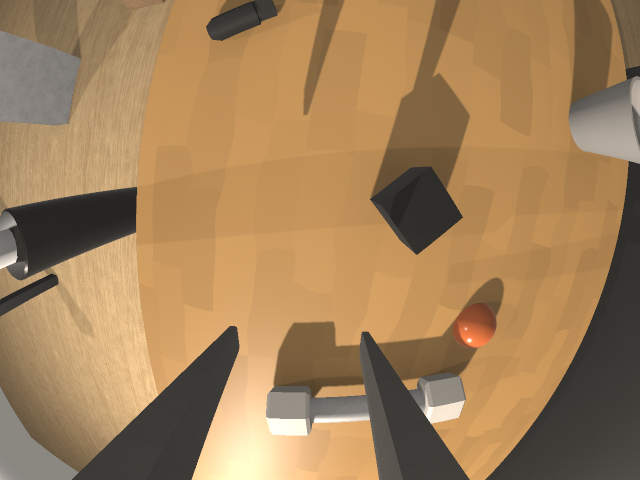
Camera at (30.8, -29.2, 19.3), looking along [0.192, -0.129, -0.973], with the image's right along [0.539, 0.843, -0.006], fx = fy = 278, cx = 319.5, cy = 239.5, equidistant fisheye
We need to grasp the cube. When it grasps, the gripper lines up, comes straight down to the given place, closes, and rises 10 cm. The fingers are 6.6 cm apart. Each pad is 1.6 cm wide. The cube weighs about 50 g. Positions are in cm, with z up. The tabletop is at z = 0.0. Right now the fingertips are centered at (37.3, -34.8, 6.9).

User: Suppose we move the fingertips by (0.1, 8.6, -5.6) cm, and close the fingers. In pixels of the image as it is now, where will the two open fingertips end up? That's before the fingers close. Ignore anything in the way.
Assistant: (363, 233) and (452, 236)

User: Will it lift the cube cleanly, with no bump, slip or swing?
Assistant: No.

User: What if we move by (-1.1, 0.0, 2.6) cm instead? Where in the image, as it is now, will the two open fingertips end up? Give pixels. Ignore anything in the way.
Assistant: (209, 349) and (355, 358)

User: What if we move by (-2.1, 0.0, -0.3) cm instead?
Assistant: (215, 304) and (339, 311)

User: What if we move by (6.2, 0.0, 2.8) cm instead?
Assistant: (299, 440) and (415, 435)
